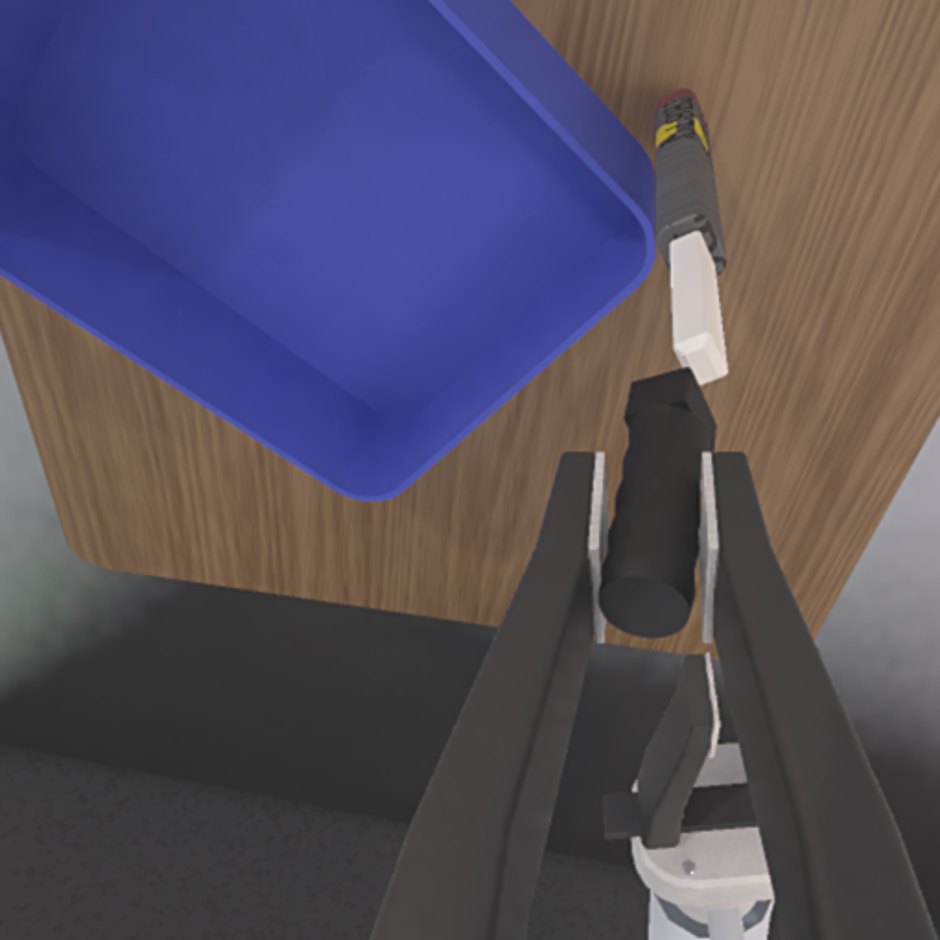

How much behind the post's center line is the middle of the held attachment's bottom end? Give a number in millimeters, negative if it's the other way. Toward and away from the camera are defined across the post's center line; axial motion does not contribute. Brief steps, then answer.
Leading end at (674, 404), post at (701, 365)
Gap along the axis ≈ 10.6 mm
Pushed straight on, it lands at (673, 374)
Its miss has a component of 7.3 px away from the viewer
Scale that way ≈ 4.27 px/mm
Offset = 7.3 / 4.27 = 1.7 mm
Final answer: +1.7
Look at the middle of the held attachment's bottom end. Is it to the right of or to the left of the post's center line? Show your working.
Leading end at (674, 404), post at (701, 365)
Gap along the axis ≈ 10.6 mm
Pushed straight on, it lands at (673, 374)
Its miss has a component of 28.4 px to the left
Scale that way ≈ 4.98 px/mm
Offset = 28.4 / 4.98 = 5.7 mm
Final answer: left
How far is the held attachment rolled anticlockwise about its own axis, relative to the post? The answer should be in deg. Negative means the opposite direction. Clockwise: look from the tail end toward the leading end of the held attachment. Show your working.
Across its leading end, its midline runs from (645, 412) to (704, 396)
Matched to the post, that would run from (645, 413) to (704, 395)
So it's rolled about 2° clockwise
Final answer: -2
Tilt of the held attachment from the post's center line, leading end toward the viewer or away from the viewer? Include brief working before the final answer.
If it were straight, the held attachment would be seen about 35° from end-on
It's seen about 38° from end-on
Its tail end leans 38 - 35 = 3° away from the viewer, so its leading end points toward the viewer
Final answer: toward
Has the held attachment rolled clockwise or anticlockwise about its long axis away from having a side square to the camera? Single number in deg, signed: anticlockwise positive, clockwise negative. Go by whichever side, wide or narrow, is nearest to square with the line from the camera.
+28
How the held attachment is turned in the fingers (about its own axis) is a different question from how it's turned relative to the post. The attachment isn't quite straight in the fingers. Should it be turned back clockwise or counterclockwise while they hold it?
It should be turned back clockwise, 23 degrees.
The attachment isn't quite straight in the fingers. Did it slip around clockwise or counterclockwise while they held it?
It slipped around counterclockwise, 23 degrees.
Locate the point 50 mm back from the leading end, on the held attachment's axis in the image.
(644, 607)
